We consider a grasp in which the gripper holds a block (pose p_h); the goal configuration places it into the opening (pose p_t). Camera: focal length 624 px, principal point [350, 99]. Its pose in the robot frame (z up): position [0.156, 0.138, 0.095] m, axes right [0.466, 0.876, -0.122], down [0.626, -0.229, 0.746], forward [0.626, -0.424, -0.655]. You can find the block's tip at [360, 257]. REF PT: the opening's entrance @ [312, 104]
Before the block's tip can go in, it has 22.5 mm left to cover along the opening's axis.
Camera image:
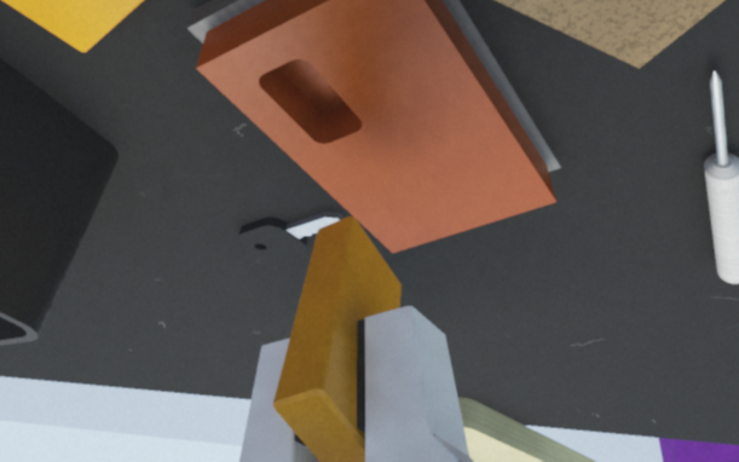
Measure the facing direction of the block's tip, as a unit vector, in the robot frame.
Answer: [0.33, -0.17, -0.93]
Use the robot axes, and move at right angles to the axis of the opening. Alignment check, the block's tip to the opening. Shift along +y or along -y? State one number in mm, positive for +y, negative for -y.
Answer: 0.5
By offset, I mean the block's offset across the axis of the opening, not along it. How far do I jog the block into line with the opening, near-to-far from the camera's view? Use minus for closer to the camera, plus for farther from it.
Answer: -19.6 mm
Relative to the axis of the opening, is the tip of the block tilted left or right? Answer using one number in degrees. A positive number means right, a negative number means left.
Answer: 7
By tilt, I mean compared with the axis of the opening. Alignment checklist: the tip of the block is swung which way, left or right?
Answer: right
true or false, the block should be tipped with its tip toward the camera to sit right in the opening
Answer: true
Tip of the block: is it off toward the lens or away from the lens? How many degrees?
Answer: Away from the lens, 18°
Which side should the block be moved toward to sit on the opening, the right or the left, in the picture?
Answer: left
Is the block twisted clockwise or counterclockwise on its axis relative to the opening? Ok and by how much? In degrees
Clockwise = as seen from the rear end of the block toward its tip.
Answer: 0°
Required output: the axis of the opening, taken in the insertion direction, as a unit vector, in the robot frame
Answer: [0.01, -0.13, -0.99]
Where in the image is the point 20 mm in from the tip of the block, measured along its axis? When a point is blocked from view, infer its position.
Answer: [348, 336]
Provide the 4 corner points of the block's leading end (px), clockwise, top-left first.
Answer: [319, 229], [352, 216], [399, 284], [367, 296]
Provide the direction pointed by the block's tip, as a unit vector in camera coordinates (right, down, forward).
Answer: [0.12, -0.44, 0.89]
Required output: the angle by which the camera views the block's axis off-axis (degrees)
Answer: 41
